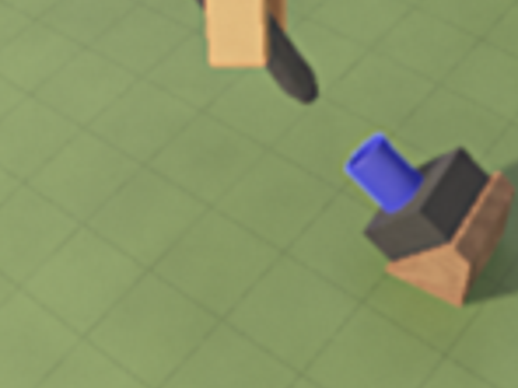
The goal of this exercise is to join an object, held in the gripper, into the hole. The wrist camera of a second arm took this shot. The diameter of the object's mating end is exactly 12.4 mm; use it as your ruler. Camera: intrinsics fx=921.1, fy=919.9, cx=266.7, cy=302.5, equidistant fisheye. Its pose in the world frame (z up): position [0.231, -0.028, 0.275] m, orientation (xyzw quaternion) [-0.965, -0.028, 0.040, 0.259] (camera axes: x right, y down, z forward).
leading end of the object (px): [311, 98]
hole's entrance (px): [363, 151]
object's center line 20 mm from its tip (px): [278, 55]
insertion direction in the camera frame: [0.71, 0.65, 0.25]
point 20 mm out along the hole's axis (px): [321, 110]
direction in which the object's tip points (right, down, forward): [0.55, 0.59, 0.60]
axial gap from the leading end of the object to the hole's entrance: 0.0248 m
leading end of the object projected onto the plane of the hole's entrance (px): [362, 149]
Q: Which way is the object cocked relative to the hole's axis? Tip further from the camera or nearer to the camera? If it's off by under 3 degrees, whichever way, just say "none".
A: further
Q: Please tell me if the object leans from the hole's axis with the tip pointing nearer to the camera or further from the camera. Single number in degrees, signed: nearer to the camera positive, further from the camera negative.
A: -21
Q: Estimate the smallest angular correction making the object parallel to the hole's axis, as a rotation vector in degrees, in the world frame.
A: [-13, -18, -5]
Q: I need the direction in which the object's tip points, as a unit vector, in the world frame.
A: [0.51, -0.17, -0.84]
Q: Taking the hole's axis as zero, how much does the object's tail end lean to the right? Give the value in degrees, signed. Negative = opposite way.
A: 8
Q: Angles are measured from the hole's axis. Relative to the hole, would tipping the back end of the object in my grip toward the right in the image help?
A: No
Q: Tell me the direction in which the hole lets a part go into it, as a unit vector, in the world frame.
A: [0.71, -0.39, -0.59]
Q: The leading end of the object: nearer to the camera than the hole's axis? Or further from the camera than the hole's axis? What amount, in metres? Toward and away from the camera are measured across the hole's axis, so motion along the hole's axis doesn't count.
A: Can't tell exactly from this view: probably between 0.0000 m and 0.0230 m further. I'd look again from closer, or from another side.
